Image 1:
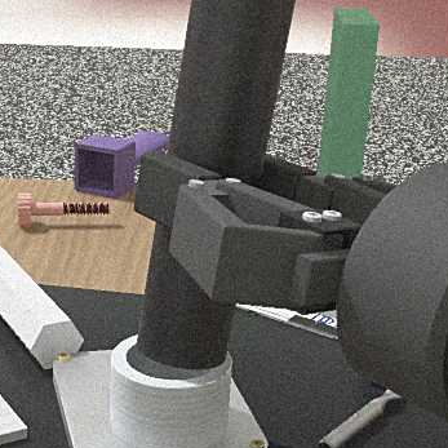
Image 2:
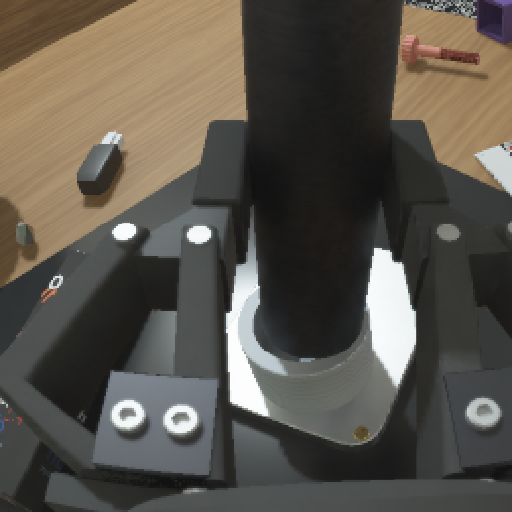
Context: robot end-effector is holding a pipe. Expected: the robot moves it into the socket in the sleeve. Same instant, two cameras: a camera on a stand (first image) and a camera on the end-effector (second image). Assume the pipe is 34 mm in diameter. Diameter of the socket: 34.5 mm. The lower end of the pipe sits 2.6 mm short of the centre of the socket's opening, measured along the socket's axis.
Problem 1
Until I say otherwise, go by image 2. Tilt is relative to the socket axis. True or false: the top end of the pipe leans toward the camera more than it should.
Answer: True
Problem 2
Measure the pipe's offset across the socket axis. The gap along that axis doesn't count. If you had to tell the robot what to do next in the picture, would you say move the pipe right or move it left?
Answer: I'd say move it left.
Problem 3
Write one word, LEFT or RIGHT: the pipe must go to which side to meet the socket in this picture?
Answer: LEFT
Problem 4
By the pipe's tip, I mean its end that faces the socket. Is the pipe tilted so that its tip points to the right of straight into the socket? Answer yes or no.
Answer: no
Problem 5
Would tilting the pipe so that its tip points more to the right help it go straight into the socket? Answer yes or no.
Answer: yes
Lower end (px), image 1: (181,350)
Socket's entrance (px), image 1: (171,357)
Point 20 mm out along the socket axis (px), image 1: (173,309)
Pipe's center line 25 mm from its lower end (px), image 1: (192,288)
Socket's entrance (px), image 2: (302,319)
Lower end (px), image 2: (312,316)
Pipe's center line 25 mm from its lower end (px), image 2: (314,268)
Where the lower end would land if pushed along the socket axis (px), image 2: (313,320)
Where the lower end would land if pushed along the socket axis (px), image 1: (180,356)
